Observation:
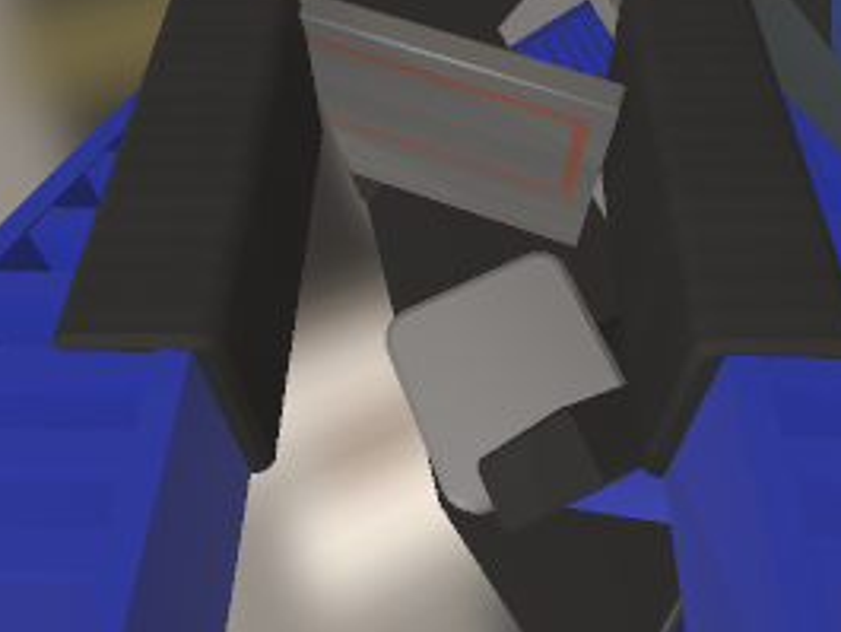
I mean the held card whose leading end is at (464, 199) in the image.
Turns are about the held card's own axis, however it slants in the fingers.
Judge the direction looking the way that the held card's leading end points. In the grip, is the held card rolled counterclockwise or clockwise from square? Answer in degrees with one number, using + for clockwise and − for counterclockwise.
20
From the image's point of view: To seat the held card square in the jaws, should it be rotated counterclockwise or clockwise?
Counterclockwise
